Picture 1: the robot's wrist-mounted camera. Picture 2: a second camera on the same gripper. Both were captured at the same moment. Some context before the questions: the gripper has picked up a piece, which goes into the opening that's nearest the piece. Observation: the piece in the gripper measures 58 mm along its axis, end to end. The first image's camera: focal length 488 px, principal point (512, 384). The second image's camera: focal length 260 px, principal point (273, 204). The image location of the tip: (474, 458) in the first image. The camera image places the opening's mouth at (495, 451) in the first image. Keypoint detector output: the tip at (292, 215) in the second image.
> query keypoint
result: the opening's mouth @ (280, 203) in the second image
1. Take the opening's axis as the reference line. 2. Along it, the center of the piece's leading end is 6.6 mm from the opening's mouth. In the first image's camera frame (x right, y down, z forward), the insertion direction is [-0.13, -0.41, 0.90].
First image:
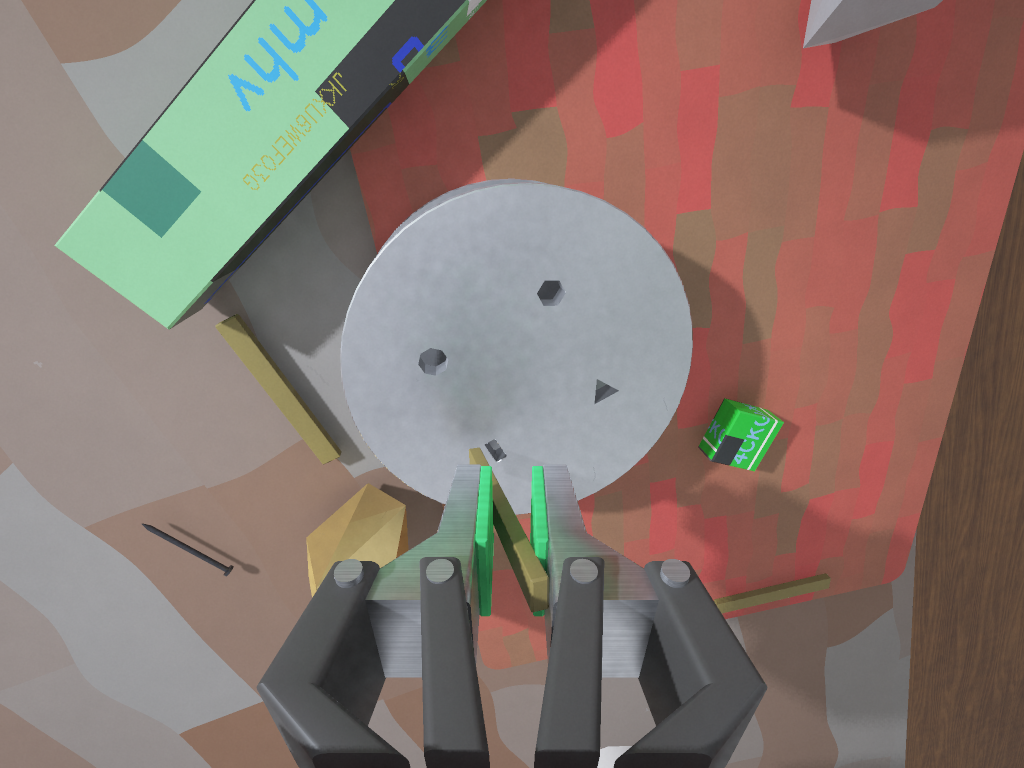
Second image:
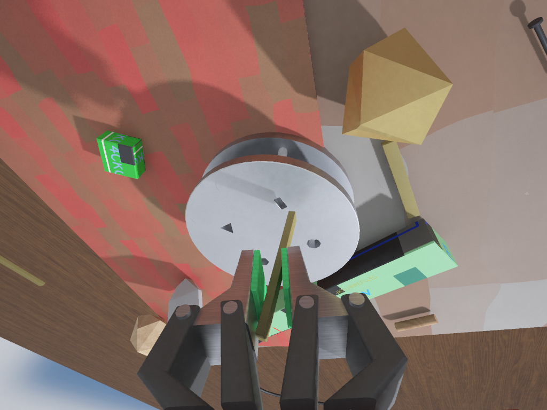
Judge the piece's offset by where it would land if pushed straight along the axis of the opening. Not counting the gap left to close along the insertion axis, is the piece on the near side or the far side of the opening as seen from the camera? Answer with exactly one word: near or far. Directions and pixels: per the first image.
near
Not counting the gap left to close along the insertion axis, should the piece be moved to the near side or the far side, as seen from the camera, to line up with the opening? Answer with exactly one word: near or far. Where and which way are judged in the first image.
far
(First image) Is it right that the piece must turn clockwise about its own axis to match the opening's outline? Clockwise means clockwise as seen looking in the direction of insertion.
No
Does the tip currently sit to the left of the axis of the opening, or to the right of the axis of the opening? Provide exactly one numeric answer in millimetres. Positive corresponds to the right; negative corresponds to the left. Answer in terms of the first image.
-6
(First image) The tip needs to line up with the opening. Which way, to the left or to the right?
Right
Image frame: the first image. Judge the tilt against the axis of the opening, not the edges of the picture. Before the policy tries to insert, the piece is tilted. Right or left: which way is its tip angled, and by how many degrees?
Left, 9 degrees
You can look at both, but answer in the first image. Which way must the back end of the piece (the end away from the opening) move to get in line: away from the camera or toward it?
Away from the camera
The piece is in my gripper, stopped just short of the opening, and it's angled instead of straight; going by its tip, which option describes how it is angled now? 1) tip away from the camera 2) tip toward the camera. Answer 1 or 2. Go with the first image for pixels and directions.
1
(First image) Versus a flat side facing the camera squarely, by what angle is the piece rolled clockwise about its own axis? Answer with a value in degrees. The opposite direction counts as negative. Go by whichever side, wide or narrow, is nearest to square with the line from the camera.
20
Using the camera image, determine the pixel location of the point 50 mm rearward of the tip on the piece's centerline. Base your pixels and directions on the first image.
(526, 567)
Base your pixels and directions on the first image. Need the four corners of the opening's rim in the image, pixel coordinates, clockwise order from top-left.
(484, 445), (494, 439), (506, 456), (496, 462)
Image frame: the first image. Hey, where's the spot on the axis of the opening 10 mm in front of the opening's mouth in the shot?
(499, 469)
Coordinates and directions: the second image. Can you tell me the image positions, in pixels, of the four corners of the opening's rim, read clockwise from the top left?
(273, 200), (279, 197), (287, 207), (281, 209)
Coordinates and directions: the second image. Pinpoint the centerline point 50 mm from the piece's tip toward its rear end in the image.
(267, 315)
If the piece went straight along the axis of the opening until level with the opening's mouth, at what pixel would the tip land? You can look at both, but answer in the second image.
(293, 206)
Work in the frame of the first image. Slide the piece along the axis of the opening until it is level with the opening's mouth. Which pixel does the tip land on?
(473, 446)
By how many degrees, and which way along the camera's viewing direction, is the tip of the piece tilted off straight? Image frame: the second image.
9° toward the camera
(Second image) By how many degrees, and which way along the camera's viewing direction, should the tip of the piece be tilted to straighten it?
9° away from the camera
